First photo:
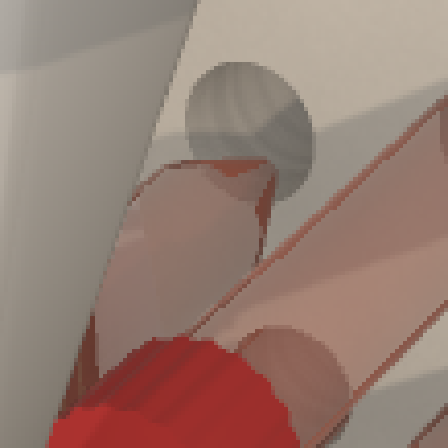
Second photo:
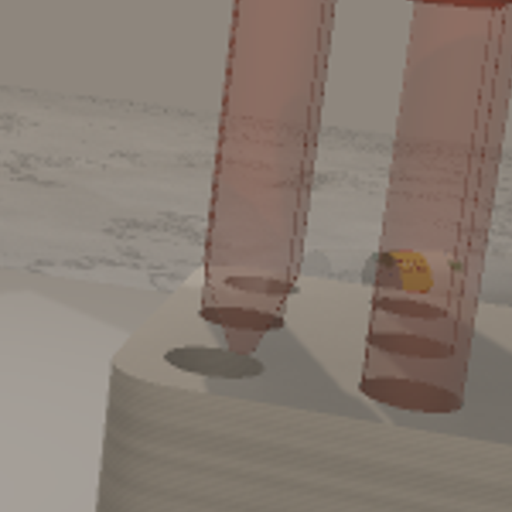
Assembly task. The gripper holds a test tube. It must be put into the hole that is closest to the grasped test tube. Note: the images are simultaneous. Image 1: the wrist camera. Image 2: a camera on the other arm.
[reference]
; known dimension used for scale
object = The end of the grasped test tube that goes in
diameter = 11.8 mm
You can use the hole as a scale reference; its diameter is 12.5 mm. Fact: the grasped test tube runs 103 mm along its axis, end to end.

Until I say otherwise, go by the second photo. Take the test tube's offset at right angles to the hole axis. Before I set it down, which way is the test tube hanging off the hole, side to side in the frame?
Right

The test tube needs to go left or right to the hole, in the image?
Left

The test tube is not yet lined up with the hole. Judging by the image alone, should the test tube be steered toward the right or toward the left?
Toward the left

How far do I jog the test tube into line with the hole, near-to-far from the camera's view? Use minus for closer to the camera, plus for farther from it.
-1.3 mm

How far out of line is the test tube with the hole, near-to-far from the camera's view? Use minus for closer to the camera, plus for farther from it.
+1.3 mm

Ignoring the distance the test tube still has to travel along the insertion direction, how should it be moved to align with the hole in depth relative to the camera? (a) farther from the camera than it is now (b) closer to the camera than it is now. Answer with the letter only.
b
